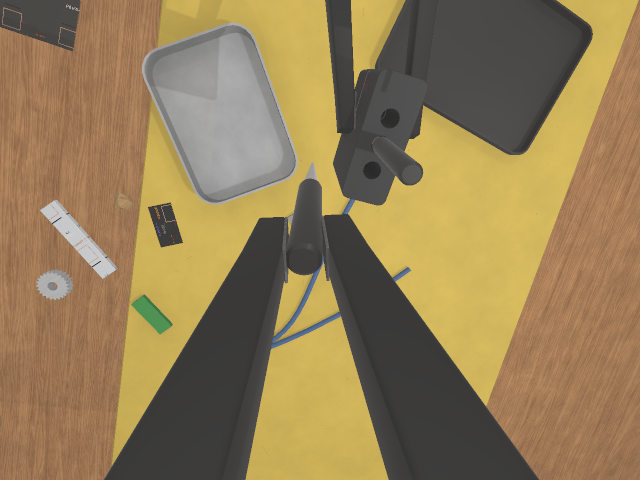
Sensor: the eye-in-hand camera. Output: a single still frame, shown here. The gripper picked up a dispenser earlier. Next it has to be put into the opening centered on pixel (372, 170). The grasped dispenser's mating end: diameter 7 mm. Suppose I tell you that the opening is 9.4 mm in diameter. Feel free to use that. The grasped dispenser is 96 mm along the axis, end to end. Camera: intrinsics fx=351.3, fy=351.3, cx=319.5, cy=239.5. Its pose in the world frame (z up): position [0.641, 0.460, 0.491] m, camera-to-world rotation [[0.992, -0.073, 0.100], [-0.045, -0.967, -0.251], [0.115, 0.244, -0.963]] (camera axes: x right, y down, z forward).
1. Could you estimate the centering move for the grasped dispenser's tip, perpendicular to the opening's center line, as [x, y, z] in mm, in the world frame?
[30.9, -7.2, 1.1]
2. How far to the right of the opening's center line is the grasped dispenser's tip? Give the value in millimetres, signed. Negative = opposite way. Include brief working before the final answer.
Tip at [312, 163], opening at [372, 170]
Gap along the axis ≈ 9.5 mm
Pushed straight in, it lands at [312, 159]
Its miss has a component of 60.2 px left
Scale that way ≈ 1.93 px/mm
Offset = 60.2 / 1.93 = 31.2 mm
=> -31.2
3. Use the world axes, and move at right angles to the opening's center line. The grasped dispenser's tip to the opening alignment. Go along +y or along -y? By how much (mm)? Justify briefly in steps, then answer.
Move right ≈ 31.1 mm, along [1.00, -0.04, 0.07]
Move toward the bottom of the picture ≈ 6.1 mm, along [-0.02, -0.98, -0.20]
y: 31.1 × -0.04 + 6.1 × -0.98 = -7.2 mm
=> 7.2 mm -y
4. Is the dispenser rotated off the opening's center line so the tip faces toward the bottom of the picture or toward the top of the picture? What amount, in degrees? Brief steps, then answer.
Tip at [312, 163]
50 mm back along its center line: [309, 197]
If it were straight, that would be at [316, 196]
The difference has a component of 0.8 px toward the bottom of the picture
At about 2.67 px/mm, that's 0.8 / 2.67 = 0.3 mm
Its rear end leans asin(0.3 / 50) = 0° that way
=> 0°
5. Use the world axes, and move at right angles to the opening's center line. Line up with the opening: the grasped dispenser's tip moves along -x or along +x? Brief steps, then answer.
Move right ≈ 31.1 mm, along [1.00, -0.04, 0.07]
Move toward the bottom of the picture ≈ 6.1 mm, along [-0.02, -0.98, -0.20]
x: 31.1 × 1.0 + 6.1 × -0.02 = 31.0 mm
=> +x
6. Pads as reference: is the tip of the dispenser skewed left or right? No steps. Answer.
Right
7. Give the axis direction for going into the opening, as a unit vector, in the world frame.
[0.08, 0.19, -0.98]
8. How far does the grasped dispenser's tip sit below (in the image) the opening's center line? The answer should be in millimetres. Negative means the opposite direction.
-6.1
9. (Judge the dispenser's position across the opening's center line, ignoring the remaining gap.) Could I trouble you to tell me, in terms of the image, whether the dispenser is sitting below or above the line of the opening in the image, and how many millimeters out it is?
Above, 6.1 mm
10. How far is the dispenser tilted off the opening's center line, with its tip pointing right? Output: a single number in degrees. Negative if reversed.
3
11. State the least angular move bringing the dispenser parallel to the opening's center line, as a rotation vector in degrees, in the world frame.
[0, 3, 1]
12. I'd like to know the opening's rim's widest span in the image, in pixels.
19
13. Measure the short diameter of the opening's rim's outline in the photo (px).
17
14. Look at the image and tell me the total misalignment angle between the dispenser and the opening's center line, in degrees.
3
